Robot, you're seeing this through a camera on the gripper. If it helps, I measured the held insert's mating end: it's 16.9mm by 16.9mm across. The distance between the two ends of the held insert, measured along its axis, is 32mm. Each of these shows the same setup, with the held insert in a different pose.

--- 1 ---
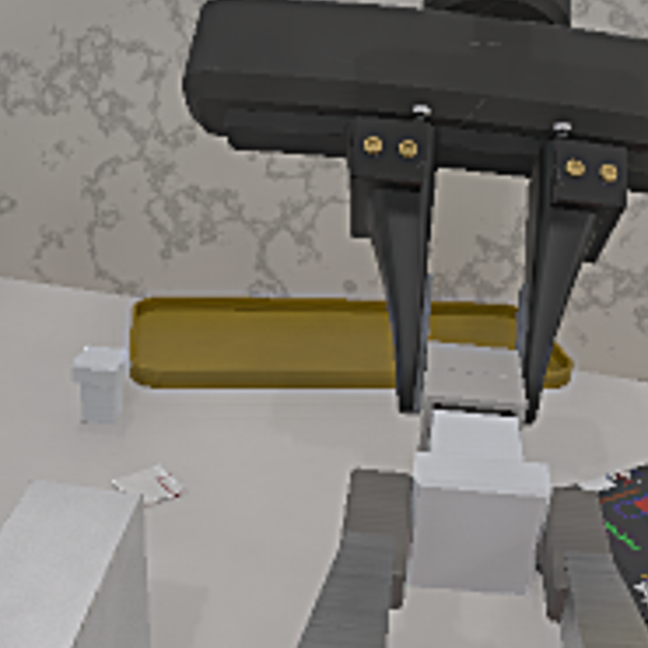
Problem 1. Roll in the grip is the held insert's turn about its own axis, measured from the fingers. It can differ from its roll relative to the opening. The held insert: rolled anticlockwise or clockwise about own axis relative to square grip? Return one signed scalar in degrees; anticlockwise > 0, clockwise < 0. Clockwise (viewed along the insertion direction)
0
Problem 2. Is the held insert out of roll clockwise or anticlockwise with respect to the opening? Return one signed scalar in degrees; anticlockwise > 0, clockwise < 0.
0
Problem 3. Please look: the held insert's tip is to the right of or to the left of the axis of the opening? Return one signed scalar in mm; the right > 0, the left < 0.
0
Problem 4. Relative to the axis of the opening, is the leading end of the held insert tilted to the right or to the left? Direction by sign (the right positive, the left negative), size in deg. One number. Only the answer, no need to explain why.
0
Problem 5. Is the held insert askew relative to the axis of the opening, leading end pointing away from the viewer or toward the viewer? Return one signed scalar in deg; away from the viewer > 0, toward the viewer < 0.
0
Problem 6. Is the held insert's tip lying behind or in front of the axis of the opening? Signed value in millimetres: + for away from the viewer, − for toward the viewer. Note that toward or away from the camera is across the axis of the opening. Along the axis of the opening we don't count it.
0
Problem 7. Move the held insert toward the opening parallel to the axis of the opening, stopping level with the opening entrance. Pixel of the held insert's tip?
(470, 443)
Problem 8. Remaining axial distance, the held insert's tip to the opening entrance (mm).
2 mm

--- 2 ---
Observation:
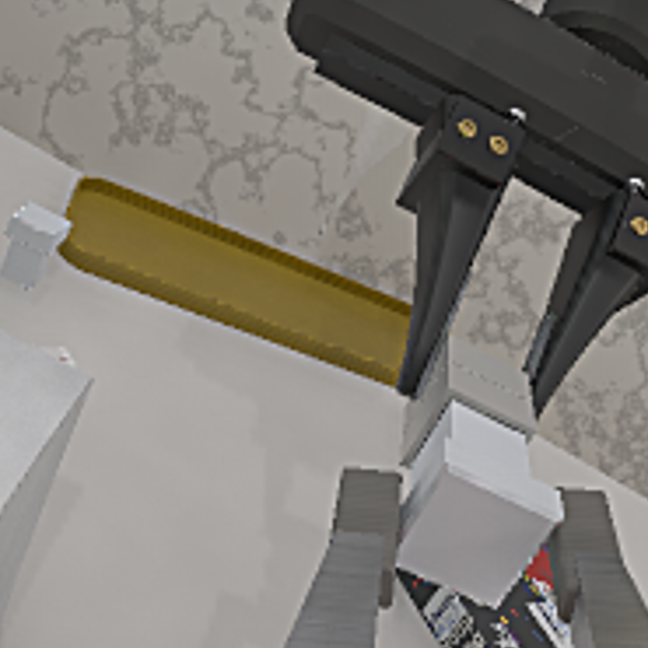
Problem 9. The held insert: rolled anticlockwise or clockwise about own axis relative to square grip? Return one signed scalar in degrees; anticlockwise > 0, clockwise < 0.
-22
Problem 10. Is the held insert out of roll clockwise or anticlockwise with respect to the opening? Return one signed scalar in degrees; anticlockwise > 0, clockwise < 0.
0
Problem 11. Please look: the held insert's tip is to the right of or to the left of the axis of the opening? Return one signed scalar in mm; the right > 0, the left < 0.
0
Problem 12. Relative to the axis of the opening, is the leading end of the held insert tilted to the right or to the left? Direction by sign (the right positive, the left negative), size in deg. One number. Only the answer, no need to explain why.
0
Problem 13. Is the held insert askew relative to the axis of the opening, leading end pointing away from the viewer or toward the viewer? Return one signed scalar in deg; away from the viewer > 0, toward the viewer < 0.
0
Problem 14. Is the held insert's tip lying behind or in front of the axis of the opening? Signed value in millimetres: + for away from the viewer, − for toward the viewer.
0
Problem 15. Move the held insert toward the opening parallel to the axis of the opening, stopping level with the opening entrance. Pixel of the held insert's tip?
(468, 448)
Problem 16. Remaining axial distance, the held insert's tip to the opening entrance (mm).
0 mm

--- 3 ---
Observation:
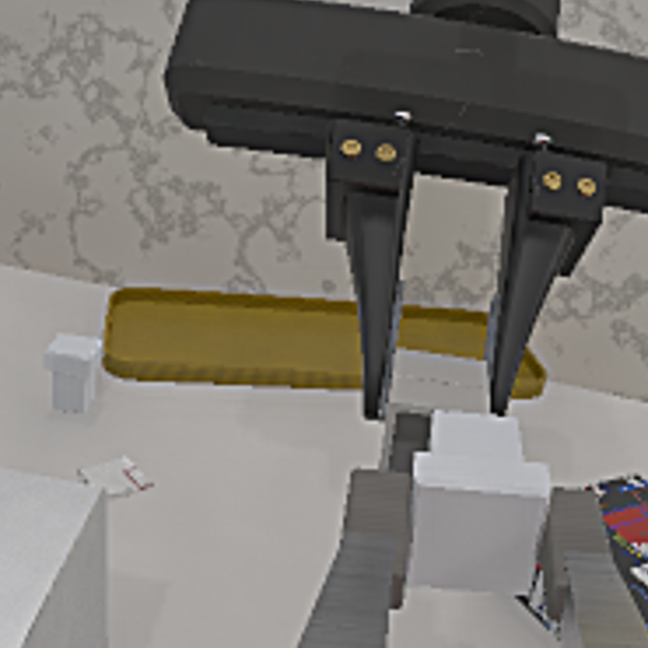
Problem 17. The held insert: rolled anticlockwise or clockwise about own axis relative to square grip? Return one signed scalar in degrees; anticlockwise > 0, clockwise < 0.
0
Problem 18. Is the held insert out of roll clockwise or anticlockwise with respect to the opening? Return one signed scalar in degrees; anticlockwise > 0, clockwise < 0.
3
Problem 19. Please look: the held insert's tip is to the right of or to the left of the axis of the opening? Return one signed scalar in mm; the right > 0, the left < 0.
8
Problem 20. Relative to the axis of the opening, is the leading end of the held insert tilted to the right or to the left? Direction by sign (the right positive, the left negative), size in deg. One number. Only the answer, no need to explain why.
0
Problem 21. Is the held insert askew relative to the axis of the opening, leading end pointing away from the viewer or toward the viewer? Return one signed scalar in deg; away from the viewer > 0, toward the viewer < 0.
0
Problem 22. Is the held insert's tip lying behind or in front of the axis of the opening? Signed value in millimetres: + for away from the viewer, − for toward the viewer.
-1
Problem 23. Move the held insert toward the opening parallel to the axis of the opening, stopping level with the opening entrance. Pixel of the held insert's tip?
(470, 448)
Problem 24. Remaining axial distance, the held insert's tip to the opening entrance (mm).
0 mm

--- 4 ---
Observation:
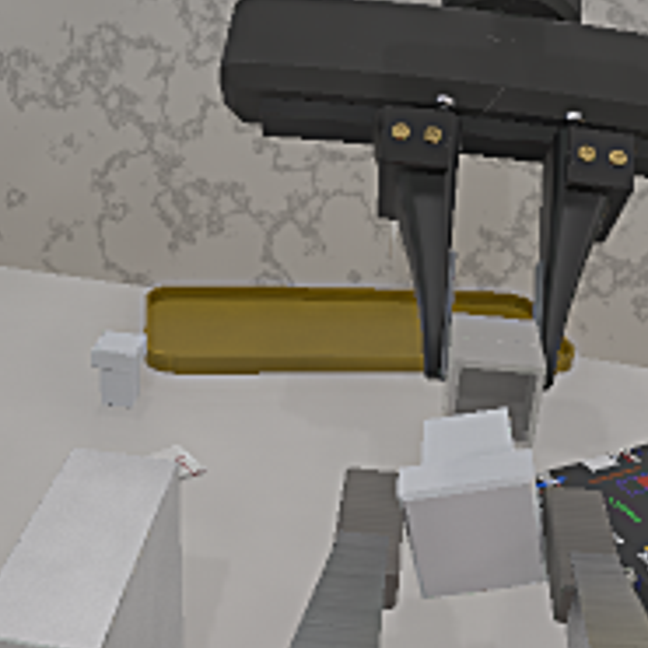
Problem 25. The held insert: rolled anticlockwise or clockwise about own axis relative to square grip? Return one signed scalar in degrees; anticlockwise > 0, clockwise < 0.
16
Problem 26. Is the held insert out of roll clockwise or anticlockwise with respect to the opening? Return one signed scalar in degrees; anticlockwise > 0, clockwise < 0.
16
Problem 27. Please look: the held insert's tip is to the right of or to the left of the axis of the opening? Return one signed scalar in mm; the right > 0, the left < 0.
-6
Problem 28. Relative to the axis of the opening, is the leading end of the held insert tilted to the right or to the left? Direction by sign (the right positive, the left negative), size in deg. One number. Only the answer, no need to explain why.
0
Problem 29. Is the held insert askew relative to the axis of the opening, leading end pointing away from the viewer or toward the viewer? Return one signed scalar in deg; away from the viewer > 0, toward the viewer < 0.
0
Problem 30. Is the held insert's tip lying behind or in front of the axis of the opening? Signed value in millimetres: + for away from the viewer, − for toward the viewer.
-1
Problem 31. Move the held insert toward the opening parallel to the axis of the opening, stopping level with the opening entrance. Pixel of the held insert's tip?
(468, 401)
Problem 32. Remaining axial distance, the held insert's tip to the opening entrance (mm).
21 mm

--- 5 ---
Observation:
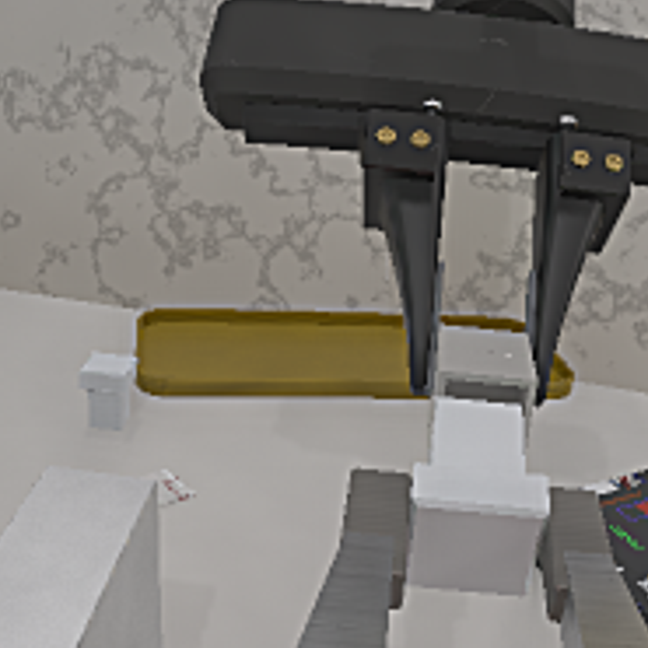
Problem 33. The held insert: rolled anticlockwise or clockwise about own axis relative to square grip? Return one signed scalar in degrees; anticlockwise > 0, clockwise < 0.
0
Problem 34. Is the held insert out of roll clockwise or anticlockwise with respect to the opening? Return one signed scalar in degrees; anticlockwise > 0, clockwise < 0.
0
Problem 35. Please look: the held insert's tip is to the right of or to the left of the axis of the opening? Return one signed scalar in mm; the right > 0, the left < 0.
-2
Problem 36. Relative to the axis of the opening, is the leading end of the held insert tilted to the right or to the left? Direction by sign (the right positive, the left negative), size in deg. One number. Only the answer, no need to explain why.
3
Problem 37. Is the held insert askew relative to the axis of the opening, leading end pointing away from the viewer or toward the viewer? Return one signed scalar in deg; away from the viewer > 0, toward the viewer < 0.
-14
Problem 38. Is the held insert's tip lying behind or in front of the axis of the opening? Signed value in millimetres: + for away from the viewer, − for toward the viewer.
-2
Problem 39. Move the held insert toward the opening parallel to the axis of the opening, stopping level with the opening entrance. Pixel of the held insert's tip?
(472, 411)
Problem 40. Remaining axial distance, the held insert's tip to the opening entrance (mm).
9 mm

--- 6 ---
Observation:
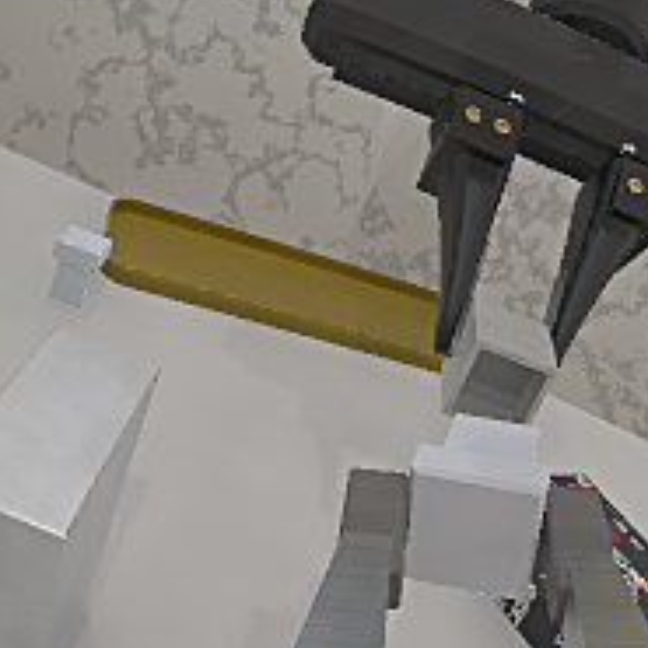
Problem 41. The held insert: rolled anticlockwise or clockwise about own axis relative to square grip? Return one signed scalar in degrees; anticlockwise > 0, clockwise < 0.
0
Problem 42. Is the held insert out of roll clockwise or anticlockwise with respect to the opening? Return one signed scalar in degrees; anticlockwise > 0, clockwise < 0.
17
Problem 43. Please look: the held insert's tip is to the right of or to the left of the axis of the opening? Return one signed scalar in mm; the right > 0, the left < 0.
-3
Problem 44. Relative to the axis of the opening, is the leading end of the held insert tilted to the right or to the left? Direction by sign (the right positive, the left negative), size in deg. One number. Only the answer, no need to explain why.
9
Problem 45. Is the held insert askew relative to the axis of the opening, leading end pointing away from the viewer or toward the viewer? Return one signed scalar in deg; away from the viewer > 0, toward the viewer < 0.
6
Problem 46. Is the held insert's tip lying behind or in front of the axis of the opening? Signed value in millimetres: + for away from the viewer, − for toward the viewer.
0
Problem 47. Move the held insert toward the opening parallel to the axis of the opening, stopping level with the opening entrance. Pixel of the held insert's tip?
(487, 391)
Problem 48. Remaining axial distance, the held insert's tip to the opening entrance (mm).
29 mm

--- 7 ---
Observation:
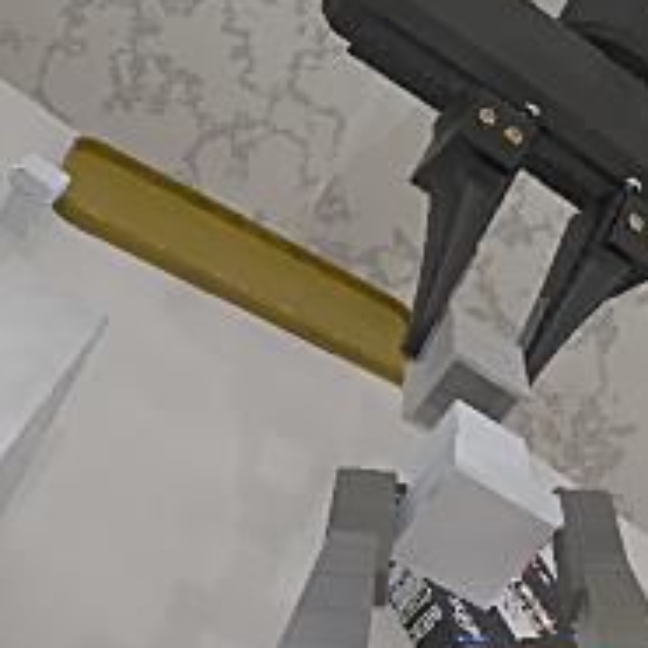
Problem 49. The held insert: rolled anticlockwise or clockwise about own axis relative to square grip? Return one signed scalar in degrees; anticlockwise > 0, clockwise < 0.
-28
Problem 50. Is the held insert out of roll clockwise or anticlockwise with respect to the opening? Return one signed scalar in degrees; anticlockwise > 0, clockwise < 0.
0
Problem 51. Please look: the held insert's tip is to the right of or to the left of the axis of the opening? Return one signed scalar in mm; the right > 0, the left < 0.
0
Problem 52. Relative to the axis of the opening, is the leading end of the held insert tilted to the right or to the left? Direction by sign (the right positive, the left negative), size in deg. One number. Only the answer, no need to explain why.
0
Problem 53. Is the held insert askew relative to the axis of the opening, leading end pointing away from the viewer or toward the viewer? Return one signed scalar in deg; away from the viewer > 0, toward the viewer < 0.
0
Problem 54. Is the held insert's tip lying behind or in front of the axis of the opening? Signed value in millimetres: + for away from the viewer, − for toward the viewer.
0
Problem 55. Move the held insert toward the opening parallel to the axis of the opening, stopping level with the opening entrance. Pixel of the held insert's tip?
(465, 408)
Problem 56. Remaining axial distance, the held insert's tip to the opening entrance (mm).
18 mm

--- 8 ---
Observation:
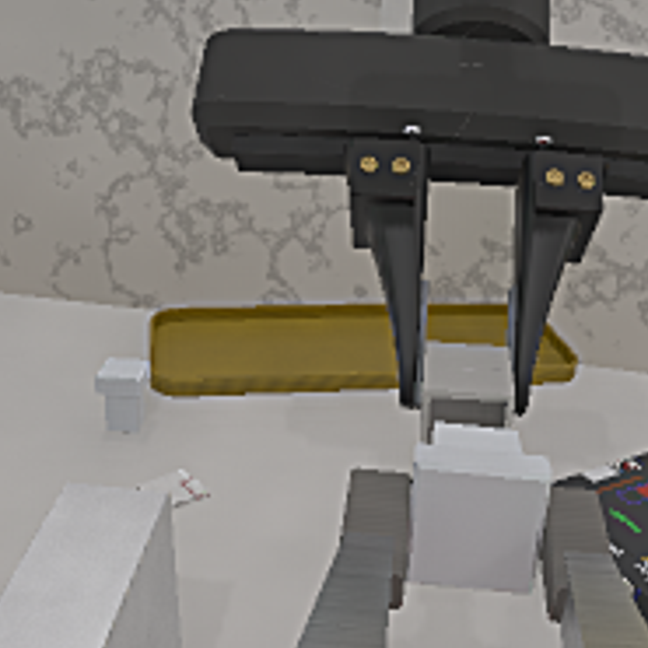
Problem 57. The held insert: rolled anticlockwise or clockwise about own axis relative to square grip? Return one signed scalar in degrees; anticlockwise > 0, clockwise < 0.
0
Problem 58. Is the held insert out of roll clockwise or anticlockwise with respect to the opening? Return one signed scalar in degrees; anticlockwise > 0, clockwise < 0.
-2
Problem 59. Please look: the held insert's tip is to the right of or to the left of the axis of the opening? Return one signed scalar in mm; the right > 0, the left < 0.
1
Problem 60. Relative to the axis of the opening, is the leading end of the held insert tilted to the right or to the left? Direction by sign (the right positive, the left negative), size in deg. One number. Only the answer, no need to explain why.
0
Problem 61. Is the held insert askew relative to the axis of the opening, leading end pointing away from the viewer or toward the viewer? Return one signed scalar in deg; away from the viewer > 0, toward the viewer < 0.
10
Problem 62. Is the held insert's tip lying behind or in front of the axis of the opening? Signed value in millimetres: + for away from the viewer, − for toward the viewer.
-4
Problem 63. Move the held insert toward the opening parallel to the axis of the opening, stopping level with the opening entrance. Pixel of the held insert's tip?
(468, 415)
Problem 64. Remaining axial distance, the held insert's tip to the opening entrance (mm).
21 mm
